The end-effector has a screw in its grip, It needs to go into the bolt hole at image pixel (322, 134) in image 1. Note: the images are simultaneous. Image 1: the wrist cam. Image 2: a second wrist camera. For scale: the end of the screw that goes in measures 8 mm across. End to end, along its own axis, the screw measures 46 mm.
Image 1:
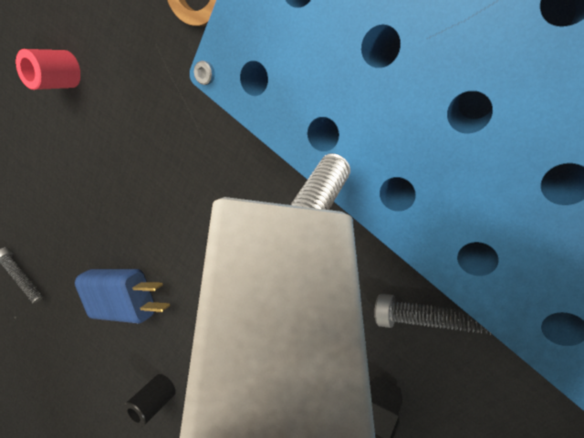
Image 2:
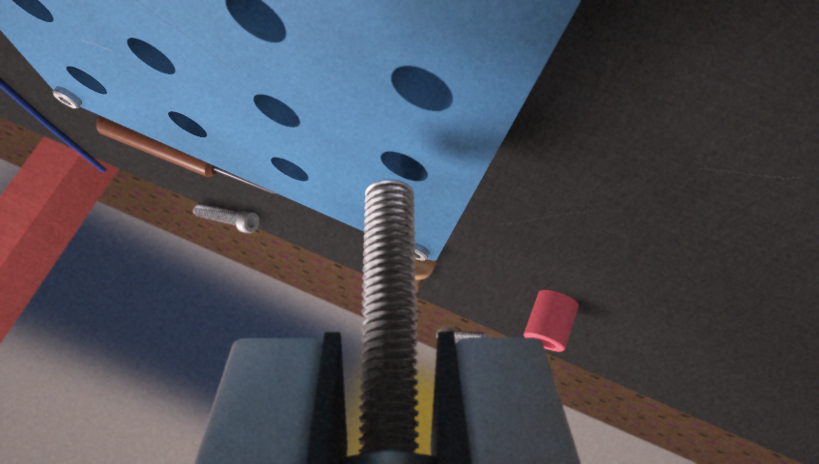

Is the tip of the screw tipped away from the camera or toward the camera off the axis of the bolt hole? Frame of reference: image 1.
toward
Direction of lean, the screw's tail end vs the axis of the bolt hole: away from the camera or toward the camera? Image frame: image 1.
away
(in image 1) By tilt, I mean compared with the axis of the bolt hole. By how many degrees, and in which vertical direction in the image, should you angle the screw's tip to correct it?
20° down
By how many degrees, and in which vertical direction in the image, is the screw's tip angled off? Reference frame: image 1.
20° up
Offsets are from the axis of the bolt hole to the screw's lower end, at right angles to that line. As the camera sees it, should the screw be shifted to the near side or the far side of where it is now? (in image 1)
the far side
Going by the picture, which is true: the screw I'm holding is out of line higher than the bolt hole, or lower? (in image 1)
lower
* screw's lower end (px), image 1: [336, 166]
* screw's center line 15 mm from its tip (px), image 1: [310, 206]
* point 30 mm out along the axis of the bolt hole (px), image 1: [266, 156]
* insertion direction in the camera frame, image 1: [0.45, -0.33, 0.83]
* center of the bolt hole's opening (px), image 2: [404, 166]
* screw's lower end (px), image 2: [389, 192]
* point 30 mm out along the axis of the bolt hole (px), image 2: [332, 317]
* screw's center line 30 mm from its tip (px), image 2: [389, 379]
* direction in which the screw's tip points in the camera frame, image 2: [-0.02, -0.87, 0.49]
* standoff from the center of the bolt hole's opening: 10 mm
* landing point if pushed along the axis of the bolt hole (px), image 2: [412, 143]
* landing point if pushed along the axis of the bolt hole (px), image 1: [349, 158]
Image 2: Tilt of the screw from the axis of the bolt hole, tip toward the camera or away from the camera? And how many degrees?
away, 14°
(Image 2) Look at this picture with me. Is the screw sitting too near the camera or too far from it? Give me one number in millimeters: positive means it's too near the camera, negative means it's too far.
+10 mm
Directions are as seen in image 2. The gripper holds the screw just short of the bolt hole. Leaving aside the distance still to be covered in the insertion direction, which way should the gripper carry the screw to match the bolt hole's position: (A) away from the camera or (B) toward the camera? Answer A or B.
A
